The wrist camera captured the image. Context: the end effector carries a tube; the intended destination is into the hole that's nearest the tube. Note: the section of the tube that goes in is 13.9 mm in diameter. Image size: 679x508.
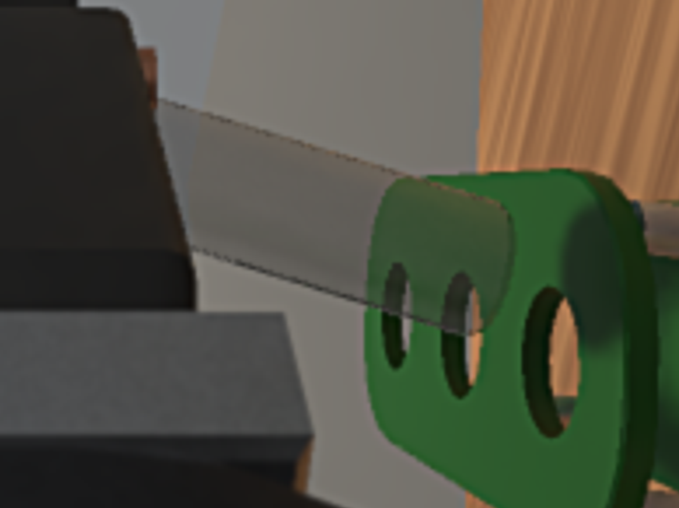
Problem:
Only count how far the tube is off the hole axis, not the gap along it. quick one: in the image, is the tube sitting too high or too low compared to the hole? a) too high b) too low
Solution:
a
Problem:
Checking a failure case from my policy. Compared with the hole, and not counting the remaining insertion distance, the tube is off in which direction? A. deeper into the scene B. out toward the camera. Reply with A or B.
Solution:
B
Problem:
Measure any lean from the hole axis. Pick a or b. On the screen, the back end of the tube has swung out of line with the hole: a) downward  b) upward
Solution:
b
